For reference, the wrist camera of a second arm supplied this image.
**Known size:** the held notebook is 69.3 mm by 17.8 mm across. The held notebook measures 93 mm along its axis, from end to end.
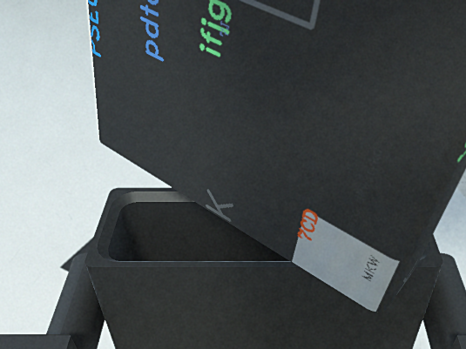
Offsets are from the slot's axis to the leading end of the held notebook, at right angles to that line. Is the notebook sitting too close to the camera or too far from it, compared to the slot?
Too close
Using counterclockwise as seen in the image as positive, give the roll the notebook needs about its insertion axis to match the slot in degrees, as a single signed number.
36
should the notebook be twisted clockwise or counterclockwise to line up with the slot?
counterclockwise
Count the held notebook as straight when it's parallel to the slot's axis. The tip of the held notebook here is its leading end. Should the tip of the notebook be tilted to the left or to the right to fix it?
The tip should be tilted to the right.
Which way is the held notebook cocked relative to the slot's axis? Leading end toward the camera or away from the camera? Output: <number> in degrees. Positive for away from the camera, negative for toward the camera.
0
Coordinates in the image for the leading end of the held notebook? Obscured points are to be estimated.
(246, 196)
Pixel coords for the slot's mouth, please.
(263, 223)
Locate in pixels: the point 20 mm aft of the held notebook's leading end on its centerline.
(260, 110)
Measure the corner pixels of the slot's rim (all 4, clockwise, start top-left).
(121, 196), (406, 196), (425, 255), (102, 255)
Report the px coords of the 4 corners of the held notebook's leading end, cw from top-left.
(96, 140), (153, 113), (418, 261), (380, 317)
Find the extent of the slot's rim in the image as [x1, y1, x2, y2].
[102, 196, 425, 255]
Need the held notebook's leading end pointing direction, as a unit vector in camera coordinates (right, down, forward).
[-0.14, 0.75, 0.65]
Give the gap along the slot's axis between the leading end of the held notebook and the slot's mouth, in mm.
16.7
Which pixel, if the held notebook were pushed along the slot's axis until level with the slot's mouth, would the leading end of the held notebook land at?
(248, 253)
